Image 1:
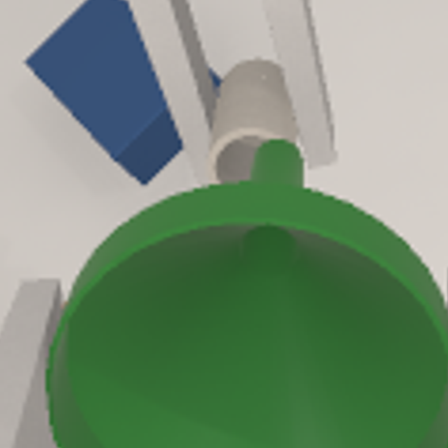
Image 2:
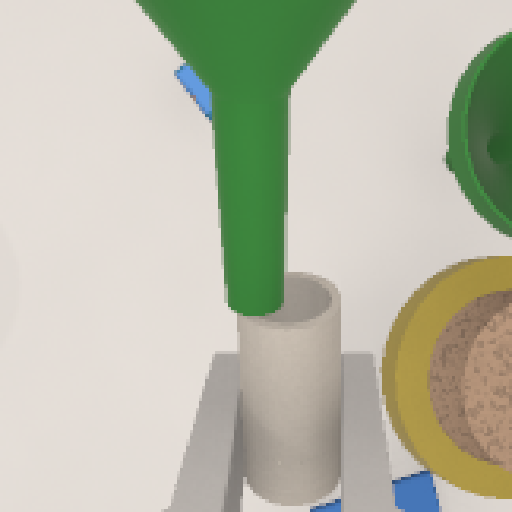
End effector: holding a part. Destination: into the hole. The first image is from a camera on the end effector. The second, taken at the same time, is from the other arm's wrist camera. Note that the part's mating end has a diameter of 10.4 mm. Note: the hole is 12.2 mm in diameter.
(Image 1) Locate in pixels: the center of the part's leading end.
x=278, y=161
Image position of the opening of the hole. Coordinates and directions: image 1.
x=251, y=168
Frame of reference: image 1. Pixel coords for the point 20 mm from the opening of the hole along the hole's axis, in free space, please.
x=246, y=222
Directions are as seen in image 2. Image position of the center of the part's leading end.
x=255, y=299
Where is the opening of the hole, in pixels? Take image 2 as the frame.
x=288, y=299
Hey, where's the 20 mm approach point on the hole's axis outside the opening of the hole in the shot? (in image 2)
x=285, y=175
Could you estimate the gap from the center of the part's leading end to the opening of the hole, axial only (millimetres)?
0.2 mm
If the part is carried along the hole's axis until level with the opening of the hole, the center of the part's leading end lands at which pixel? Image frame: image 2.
x=255, y=301
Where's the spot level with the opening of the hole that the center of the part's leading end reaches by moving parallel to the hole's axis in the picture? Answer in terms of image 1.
x=278, y=160
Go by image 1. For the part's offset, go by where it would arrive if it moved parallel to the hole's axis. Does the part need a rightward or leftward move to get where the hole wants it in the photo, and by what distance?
Leftward, 4.4 mm
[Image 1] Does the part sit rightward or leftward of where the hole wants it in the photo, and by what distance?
Rightward, 4.4 mm
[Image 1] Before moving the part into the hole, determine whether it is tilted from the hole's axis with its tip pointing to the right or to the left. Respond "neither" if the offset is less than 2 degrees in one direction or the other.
neither
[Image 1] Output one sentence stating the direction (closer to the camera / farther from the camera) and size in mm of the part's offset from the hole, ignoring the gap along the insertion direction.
The part is 1.9 mm closer to the camera.
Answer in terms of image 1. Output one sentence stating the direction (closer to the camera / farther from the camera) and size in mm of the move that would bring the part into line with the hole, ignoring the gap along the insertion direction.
Move it 1.9 mm farther from the camera.
